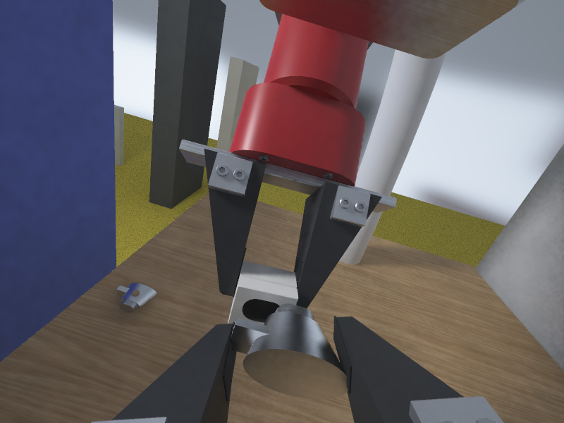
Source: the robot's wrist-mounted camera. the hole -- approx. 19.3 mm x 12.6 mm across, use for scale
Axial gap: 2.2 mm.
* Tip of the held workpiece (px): (294, 315)
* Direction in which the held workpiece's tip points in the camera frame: [0.02, -0.28, 0.96]
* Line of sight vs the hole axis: 40°
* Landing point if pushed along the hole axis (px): (294, 312)
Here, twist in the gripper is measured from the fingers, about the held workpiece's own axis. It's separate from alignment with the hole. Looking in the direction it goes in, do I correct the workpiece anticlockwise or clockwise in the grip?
anticlockwise
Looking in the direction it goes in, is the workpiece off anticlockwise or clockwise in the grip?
clockwise
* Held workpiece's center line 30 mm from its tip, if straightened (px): (300, 374)
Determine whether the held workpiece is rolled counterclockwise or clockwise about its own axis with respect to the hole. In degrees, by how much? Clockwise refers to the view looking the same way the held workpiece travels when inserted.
Clockwise, 2°
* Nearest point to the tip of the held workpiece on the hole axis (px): (262, 314)
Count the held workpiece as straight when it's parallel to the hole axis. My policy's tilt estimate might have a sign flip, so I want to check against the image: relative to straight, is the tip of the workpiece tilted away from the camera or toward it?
The tip is tilted away from the camera.
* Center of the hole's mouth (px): (262, 311)
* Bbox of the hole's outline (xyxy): [242, 298, 282, 323]
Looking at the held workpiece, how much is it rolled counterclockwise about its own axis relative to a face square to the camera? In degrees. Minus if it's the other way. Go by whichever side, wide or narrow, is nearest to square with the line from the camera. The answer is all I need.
-21
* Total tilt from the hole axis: 4°
